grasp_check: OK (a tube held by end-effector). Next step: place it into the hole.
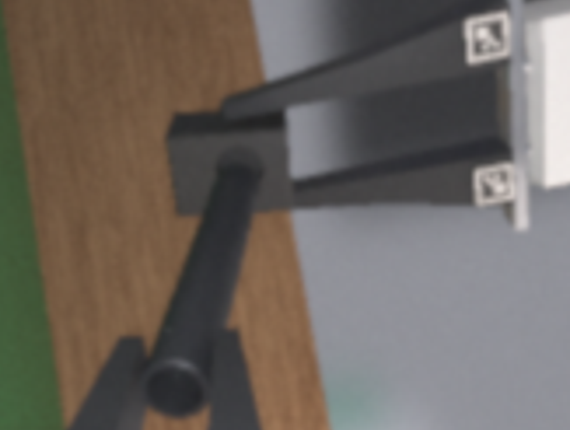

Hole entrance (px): [239, 169]
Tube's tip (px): [237, 184]
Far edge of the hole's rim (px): [237, 191]
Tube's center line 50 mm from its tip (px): [218, 246]
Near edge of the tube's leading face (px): [240, 163]
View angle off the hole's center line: 20 degrees
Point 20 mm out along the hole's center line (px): [237, 188]
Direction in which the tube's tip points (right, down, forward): [0.07, -0.54, 0.84]
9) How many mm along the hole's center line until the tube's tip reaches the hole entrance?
Hard to tell from this far: probably 12 to 43 mm. A closer look would help.
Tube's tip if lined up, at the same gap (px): [237, 184]
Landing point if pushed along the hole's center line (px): [239, 169]
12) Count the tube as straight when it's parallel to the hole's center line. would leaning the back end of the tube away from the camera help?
no
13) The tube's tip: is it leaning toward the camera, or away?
toward
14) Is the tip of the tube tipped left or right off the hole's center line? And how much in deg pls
Right, 4 degrees
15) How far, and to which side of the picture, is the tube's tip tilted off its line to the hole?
4° to the right
